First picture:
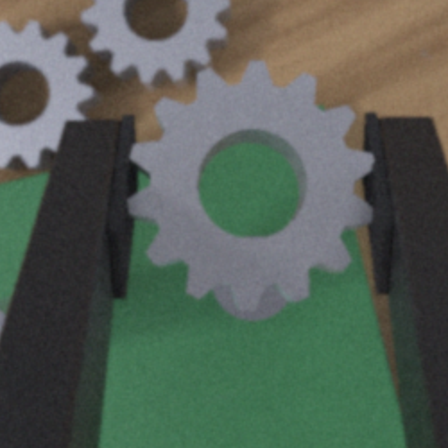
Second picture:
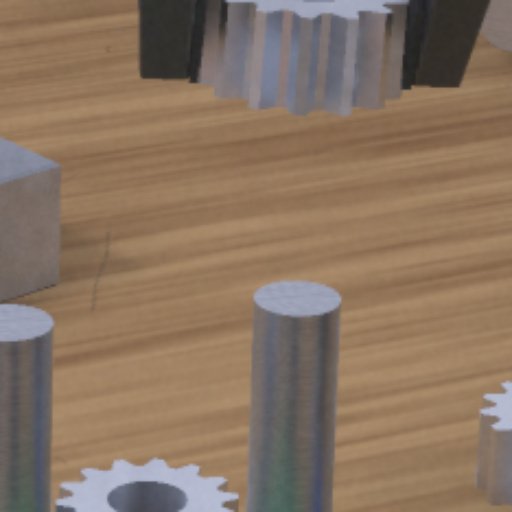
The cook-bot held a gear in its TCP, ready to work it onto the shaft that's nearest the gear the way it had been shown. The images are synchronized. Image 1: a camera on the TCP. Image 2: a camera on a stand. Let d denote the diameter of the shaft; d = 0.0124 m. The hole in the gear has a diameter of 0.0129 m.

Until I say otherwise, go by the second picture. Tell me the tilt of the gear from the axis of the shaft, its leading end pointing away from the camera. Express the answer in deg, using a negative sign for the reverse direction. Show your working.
If it were straight, the gear would be seen about 70° from end-on
It's seen about 72° from end-on
Its rear end leans 72 - 70 = 2° farther from the camera, so its leading end points closer to the camera
Answer: -2
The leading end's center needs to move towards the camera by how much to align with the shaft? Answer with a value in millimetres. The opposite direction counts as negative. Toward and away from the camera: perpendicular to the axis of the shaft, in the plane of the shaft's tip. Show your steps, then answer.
Leading end at [299, 83], shaft at [297, 298]
Gap along the axis ≈ 28.1 mm
Pushed straight on, it lands at [292, 265]
Its miss has a component of 32.4 px farther from the camera
Scale that way ≈ 2.79 px/mm
Offset = 32.4 / 2.79 = 11.6 mm
Answer: 11.6
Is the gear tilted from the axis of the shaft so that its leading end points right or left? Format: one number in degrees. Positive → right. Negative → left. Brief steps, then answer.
Leading end at [299, 83]
10 mm back along its center line: [304, 15]
If it were straight, that would be at [302, 16]
The difference has a component of 2.9 px right
At about 7.11 px/mm, that's 2.9 / 7.11 = 0.4 mm
Its rear end leans asin(0.4 / 10) = 2° that way, so its leading end points left
Answer: -2
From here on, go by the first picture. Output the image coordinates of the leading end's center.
[248, 192]
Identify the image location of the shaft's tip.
[253, 278]
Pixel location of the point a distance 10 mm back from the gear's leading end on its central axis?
[251, 186]
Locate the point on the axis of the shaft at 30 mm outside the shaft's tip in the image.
[251, 285]
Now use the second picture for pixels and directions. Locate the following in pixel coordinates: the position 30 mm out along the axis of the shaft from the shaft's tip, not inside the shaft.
[305, 99]
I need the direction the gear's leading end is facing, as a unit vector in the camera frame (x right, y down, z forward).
[-0.09, 0.95, 0.31]
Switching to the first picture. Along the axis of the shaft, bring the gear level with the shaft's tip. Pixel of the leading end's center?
[251, 199]
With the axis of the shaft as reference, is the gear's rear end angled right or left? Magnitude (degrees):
2° right
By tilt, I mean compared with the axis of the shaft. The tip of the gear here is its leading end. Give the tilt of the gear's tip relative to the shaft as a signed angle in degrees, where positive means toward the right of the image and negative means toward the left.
-2°
